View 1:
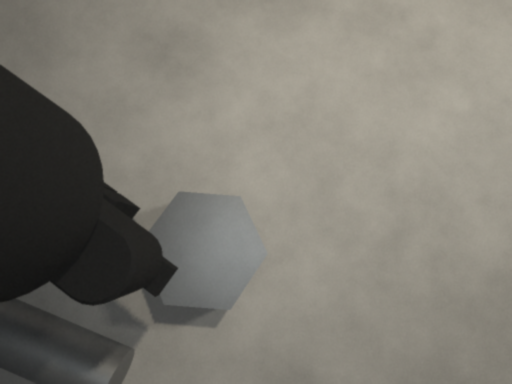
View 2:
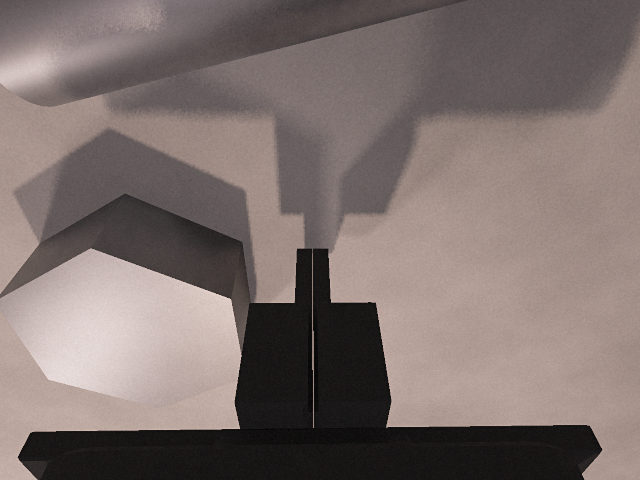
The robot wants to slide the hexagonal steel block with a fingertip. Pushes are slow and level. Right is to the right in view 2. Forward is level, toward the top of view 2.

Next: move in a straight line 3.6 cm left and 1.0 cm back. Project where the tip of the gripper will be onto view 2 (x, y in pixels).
(205, 295)

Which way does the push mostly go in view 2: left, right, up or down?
left

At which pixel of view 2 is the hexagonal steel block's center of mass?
(144, 311)

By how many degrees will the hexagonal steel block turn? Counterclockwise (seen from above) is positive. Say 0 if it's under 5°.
0

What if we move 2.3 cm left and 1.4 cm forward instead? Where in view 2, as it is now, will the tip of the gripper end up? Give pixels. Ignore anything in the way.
(235, 237)

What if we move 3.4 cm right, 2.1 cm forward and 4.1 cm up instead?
(469, 328)

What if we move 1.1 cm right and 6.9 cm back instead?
(339, 391)
